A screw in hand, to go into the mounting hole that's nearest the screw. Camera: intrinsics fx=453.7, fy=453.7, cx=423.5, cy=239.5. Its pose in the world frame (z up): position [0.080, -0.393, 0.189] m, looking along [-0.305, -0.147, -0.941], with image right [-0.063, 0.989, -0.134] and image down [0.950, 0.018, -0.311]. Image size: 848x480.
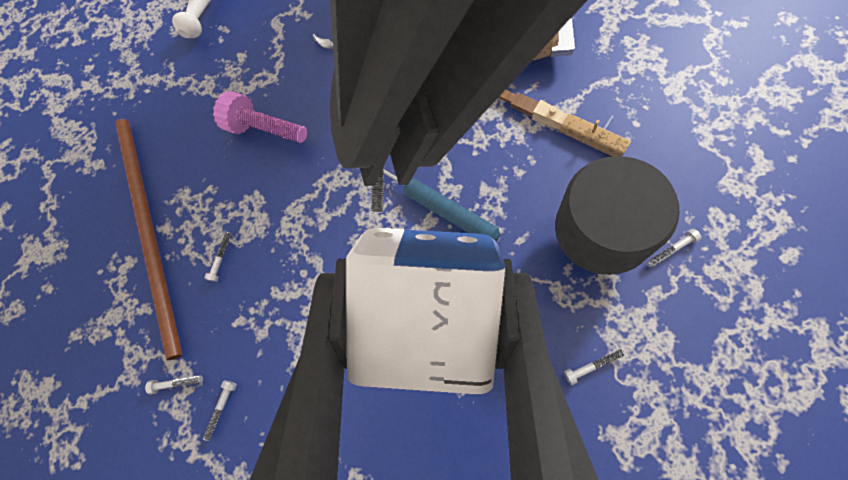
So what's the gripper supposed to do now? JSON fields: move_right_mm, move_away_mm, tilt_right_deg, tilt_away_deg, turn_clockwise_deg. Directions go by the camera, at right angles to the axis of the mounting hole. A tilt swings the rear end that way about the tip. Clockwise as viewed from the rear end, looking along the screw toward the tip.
{"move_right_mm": 1.6, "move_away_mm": -0.5, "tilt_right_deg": 0, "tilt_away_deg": 0, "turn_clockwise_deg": 0}
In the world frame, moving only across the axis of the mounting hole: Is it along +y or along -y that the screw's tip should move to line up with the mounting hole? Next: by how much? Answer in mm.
+y, 1.7 mm
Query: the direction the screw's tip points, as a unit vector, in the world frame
[0.83, -0.07, -0.56]
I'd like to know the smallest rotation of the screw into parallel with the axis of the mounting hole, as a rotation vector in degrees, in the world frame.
[0, 0, 0]
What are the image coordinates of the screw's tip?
(376, 211)
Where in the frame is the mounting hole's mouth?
(383, 234)
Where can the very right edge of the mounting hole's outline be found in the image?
(393, 234)
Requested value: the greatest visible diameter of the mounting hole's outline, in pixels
20 px
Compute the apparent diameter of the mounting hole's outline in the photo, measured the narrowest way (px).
5 px
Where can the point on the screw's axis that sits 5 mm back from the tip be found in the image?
(377, 189)
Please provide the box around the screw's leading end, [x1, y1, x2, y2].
[370, 209, 383, 212]
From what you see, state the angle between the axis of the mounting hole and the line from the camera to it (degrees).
74.0 degrees
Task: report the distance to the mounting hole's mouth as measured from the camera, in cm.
10.4 cm
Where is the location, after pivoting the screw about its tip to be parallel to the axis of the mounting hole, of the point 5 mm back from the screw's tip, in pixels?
(377, 189)
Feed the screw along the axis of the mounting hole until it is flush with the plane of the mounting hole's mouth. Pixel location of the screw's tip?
(376, 233)
